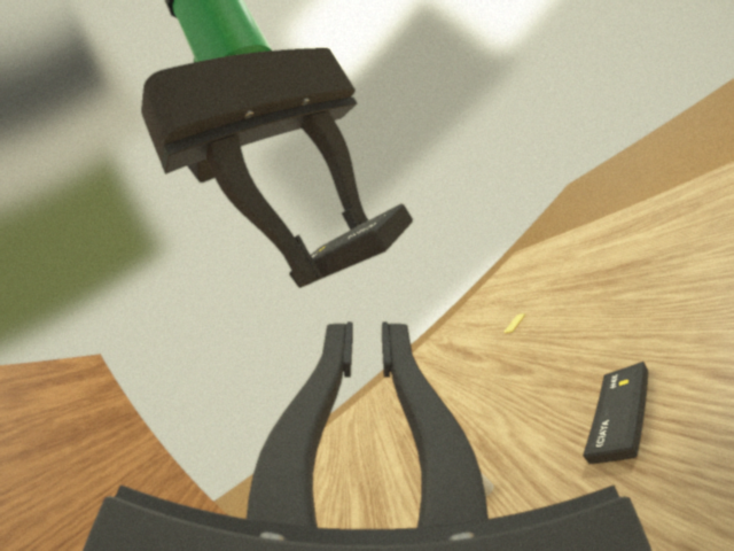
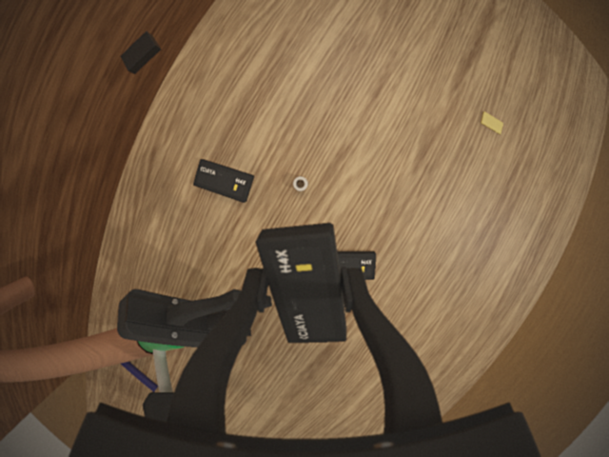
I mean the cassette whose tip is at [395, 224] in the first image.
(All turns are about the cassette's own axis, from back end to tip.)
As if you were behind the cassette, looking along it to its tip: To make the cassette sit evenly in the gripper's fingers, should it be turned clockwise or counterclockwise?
counterclockwise
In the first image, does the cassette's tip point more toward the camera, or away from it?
toward
